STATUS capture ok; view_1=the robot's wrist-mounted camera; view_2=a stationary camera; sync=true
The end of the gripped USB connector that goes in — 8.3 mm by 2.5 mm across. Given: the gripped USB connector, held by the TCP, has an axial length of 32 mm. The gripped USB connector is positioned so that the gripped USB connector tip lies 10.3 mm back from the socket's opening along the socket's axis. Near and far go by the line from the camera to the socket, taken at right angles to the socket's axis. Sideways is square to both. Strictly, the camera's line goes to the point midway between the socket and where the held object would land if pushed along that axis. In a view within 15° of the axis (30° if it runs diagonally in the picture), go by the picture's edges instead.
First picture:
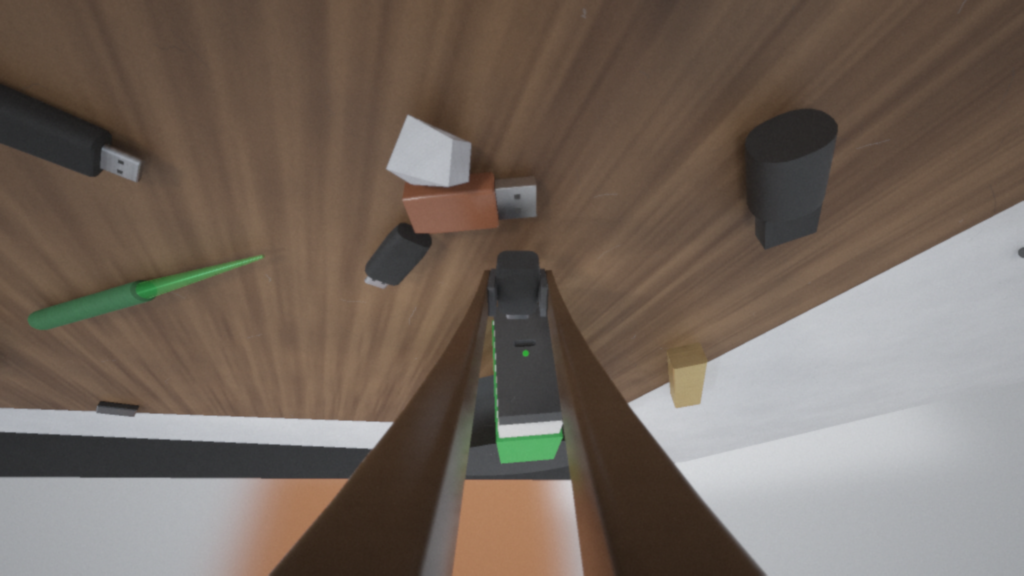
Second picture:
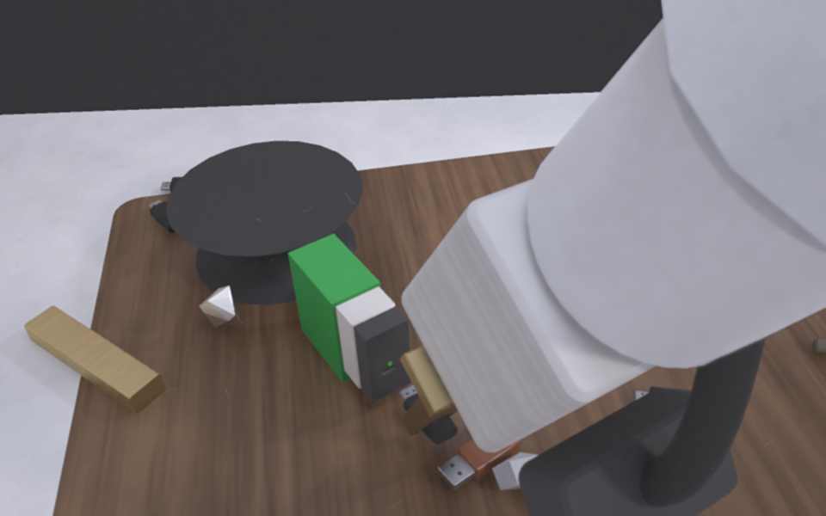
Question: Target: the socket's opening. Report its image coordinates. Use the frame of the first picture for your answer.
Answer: (524, 343)
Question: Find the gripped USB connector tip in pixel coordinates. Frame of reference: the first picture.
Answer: (517, 316)
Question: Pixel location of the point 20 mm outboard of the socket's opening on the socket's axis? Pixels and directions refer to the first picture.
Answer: (525, 316)
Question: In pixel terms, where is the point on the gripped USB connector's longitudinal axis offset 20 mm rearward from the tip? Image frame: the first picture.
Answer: (517, 284)
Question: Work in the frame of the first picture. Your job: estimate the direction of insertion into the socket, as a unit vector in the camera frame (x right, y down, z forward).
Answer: [0.00, 0.59, 0.81]
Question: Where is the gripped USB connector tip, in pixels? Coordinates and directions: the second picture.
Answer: (406, 389)
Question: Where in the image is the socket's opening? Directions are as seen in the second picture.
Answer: (390, 369)
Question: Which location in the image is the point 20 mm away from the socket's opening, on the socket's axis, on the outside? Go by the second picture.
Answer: (413, 396)
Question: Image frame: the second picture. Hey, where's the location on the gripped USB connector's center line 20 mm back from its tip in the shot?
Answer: (430, 417)
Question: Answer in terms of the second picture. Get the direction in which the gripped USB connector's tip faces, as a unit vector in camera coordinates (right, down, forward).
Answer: [-0.55, -0.53, 0.65]
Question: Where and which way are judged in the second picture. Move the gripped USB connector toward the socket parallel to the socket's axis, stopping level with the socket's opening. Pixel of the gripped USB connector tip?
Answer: (394, 375)
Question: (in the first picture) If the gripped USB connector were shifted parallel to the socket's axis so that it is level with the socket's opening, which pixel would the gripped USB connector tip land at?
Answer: (517, 329)
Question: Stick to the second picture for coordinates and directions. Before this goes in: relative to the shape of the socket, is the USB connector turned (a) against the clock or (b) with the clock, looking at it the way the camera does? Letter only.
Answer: b
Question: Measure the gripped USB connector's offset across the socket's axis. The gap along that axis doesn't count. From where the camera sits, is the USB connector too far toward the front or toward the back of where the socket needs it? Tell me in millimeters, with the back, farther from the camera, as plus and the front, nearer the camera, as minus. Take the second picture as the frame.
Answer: +6.3 mm
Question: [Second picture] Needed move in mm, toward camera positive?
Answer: 6.3 mm
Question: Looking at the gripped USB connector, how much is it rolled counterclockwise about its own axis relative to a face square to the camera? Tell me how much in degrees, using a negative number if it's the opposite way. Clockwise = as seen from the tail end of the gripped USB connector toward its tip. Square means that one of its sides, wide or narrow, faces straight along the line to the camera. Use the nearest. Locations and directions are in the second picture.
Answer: -27
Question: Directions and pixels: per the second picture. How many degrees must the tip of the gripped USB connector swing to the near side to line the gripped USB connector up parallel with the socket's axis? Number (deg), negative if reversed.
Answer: 0
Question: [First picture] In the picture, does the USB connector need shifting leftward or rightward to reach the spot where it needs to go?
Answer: It needs shifting rightward.
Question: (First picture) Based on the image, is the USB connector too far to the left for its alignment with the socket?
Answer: Yes
